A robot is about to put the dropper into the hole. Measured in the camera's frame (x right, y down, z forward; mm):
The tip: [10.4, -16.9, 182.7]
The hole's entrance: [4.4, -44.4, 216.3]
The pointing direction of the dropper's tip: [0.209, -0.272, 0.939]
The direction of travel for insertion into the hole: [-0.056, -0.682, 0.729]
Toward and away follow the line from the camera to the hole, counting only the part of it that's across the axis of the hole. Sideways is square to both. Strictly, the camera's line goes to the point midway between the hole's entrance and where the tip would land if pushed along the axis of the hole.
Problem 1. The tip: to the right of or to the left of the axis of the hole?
right
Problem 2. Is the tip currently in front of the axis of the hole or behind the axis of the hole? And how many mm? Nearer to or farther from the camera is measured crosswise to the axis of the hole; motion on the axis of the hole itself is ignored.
in front, 2.3 mm
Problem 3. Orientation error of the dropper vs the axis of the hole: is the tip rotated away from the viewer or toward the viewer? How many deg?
away, 29°
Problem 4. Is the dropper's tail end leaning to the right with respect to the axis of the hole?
no
